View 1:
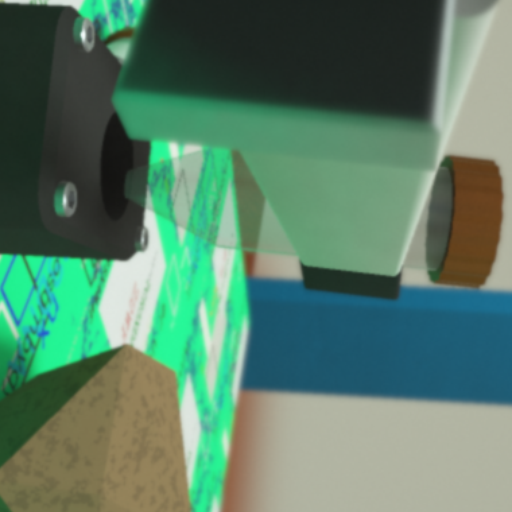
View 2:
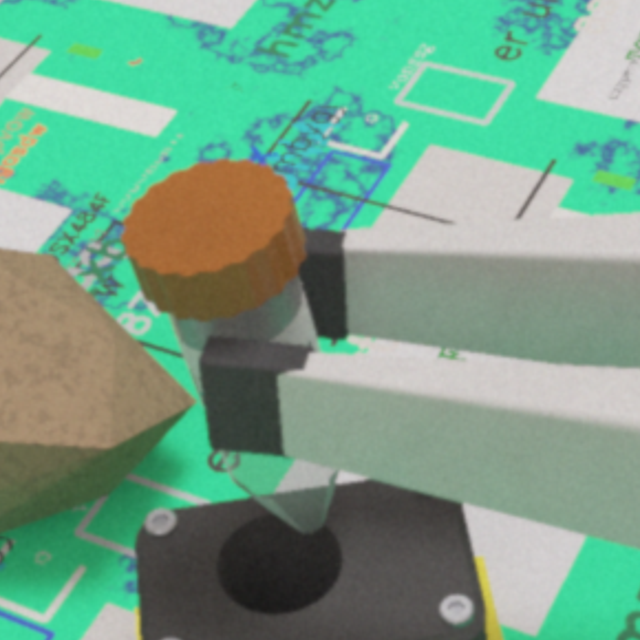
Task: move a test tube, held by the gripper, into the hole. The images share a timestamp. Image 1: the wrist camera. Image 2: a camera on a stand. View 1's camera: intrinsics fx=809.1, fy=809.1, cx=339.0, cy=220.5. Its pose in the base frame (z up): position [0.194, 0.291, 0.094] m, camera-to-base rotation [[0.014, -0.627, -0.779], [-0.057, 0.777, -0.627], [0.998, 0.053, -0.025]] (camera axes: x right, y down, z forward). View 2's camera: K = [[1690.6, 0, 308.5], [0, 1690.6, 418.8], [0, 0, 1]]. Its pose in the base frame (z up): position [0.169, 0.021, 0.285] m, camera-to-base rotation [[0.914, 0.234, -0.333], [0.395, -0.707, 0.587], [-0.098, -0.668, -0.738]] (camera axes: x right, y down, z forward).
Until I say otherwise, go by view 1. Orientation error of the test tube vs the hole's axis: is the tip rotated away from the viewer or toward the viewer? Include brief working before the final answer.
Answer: If it were straight, the test tube would be seen about 74° from end-on
It's seen about 80° from end-on
Its tail end leans 80 - 74 = 6° away from the viewer, so its tip points toward the viewer
Answer: Toward
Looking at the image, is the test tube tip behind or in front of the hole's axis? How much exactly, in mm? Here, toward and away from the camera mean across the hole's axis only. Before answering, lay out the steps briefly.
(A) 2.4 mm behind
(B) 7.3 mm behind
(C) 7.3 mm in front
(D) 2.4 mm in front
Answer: View 1: tip at [127, 183], hole at [118, 166]
View 2: tip at [309, 521], hole at [279, 562]
Let g be the gap along the axis, d the offset away from view 1's camera, and s the offset downward in view 1
s ≈ 3.5 mm
In view 1 it looks 1.9 mm out along the axis: 0.96 g + 0.29 d = 1.9
In view 2 it looks 6.7 mm across the axis (right is positive): -0.99 d - 0.16 s = 6.7
Solving: g = 4.2 mm, d = -7.3 mm
Answer: C
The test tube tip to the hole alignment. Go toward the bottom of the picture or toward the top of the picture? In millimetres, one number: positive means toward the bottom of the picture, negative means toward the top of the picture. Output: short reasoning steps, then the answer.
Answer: Tip at [127, 183], hole at [118, 166]
Gap along the axis ≈ 4.3 mm
Pushed straight in, it lands at [106, 182]
Its miss has a component of 17.2 px toward the bottom of the picture
Scale that way ≈ 4.93 px/mm
Offset = 17.2 / 4.93 = 3.5 mm
Answer: -3.5
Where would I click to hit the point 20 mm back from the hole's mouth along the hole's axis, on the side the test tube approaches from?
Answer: [213, 171]
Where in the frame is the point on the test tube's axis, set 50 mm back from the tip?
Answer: [376, 211]
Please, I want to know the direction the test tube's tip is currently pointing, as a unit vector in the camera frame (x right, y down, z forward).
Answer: [-0.99, -0.11, -0.08]
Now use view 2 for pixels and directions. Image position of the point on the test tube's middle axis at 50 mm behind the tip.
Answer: [242, 322]
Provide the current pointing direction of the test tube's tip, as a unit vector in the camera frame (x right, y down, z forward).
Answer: [0.21, 0.68, 0.71]
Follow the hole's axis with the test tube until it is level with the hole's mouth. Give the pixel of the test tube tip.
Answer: [311, 536]
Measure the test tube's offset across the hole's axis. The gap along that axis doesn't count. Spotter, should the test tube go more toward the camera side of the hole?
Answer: Yes
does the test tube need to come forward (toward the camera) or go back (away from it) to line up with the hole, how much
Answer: forward, 4.7 mm
